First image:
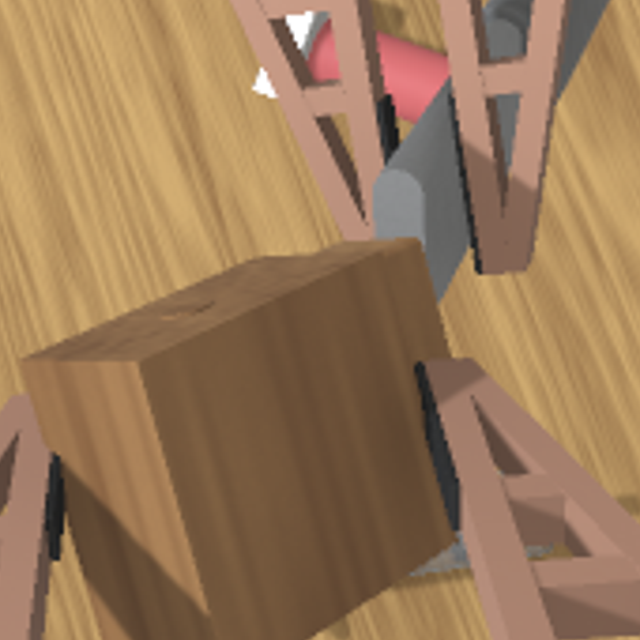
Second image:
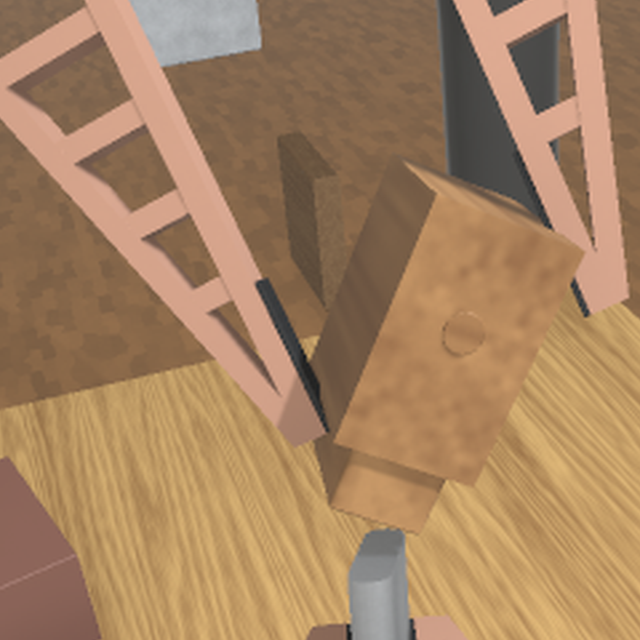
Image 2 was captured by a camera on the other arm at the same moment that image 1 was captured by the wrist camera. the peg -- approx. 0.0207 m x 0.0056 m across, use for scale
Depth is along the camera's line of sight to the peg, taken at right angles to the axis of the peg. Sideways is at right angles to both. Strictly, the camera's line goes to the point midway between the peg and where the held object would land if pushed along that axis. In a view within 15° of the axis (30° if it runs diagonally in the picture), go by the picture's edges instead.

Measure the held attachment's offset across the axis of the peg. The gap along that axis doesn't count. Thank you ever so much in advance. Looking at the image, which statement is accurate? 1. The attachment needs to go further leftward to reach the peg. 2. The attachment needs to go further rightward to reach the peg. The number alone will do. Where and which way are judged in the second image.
2
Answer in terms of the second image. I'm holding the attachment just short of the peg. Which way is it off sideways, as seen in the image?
Left.
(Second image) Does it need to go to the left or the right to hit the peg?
right
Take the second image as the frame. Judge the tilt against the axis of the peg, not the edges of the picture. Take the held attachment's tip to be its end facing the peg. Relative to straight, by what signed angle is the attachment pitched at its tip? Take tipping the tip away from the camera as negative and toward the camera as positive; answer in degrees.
-6.3°
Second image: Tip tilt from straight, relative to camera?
6.3° away from the camera.
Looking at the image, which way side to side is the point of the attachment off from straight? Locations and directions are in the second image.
Left
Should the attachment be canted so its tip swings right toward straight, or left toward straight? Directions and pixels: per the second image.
Right
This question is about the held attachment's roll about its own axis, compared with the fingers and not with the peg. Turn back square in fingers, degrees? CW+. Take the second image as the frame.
+15.8°
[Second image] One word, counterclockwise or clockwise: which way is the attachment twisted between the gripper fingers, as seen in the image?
counterclockwise
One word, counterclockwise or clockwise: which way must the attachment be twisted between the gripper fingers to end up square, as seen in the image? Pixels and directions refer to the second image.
clockwise
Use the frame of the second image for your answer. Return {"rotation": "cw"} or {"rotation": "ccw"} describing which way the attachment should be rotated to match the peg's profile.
{"rotation": "cw"}
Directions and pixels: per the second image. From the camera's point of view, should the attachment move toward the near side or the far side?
Toward the near side.
